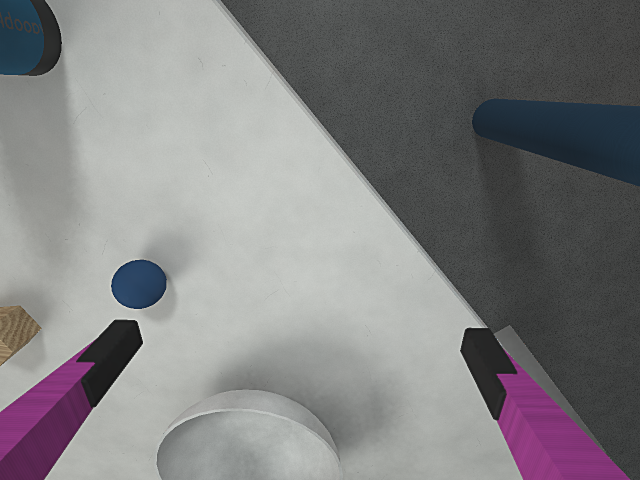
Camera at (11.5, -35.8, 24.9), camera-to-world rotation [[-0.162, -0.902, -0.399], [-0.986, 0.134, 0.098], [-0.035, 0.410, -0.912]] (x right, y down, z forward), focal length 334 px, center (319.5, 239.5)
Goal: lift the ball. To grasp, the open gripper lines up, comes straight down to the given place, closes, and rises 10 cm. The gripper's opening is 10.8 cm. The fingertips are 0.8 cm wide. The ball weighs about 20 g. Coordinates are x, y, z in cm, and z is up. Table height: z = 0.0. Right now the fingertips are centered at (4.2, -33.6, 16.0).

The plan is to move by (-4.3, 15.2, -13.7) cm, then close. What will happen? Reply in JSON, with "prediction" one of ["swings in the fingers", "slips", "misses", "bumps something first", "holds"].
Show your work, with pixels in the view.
Open fingertips: (73, 282) and (205, 285)
Their height above the table: 2.4 cm
Way in: clear.
The fingers overlap it by 1.6 cm from their tips.
Width at the pads: 3.8 cm
Once gripped, the pads press on it about 10° from head-on.
Weight: about 20 g
Center of mass: (139, 284), 0.3 cm horizontally from the middle of where it's gripped
The pads can hold that.
Answer: {"prediction": "holds"}
